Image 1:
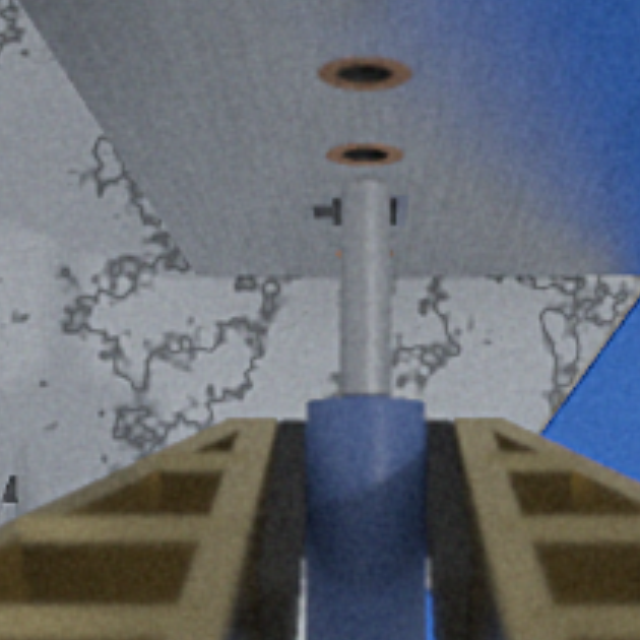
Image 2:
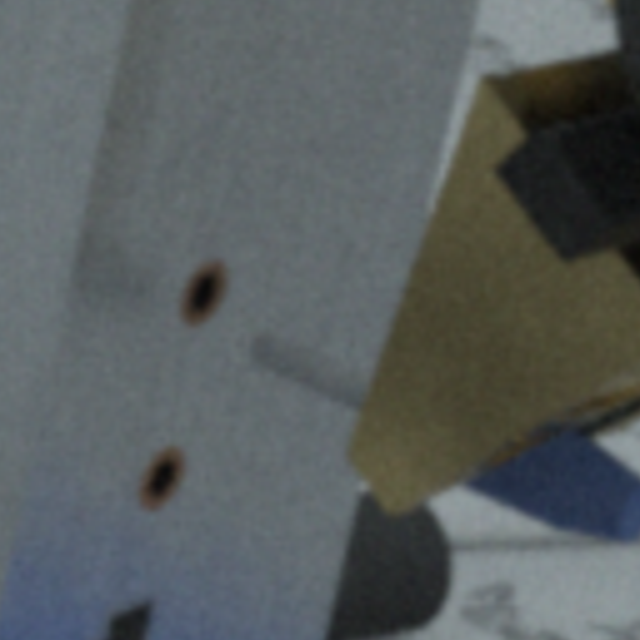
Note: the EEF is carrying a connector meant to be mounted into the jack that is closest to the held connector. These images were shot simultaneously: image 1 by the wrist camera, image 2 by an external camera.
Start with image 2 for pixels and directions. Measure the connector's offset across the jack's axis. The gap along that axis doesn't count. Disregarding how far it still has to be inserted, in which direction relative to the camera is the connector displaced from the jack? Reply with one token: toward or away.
away
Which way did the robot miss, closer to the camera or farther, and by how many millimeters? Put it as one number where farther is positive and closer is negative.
+1 mm
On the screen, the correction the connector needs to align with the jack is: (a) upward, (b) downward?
(a) upward
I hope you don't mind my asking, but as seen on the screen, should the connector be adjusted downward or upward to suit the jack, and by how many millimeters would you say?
Upward, 3 mm
